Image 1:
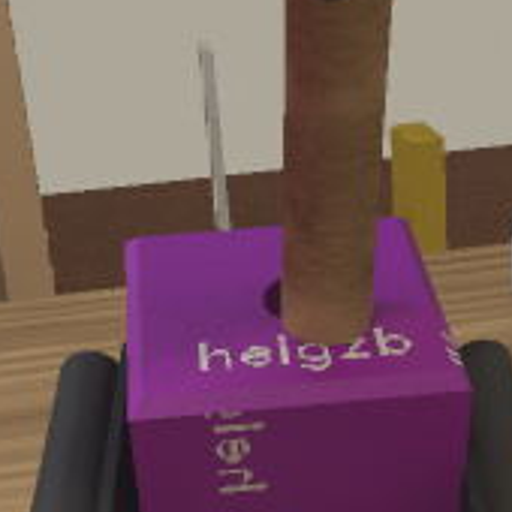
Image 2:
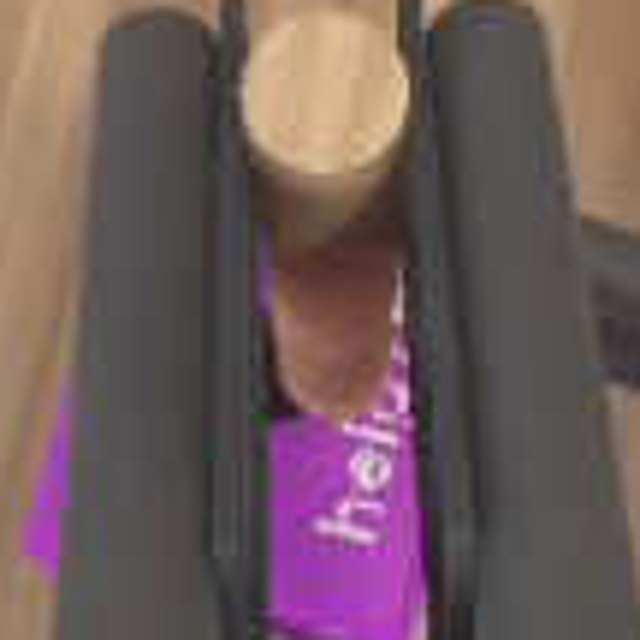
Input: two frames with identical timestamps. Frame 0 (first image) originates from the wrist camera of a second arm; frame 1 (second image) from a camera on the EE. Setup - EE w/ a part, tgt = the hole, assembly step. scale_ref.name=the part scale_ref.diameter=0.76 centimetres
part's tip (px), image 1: (326, 319)
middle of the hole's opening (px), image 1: (307, 297)
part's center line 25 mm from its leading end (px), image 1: (337, 32)
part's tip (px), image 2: (336, 363)
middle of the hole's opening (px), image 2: (276, 365)
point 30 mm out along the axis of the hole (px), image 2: (258, 272)
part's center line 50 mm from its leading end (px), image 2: (327, 143)
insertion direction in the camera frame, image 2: [-0.01, 0.30, 0.95]
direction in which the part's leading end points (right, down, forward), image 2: [0.00, 0.33, 0.94]
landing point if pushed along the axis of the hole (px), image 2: (336, 363)
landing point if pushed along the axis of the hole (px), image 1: (326, 322)

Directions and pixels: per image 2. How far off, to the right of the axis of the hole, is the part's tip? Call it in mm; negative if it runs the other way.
4.1

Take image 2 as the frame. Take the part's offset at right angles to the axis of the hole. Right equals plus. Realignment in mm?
-4.1 mm

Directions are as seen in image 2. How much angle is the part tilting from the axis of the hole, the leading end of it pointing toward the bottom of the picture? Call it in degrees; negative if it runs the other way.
2

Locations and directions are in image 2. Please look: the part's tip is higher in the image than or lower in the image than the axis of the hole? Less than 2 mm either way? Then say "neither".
neither

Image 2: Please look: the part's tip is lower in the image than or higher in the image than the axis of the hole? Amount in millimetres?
higher, 0.1 mm
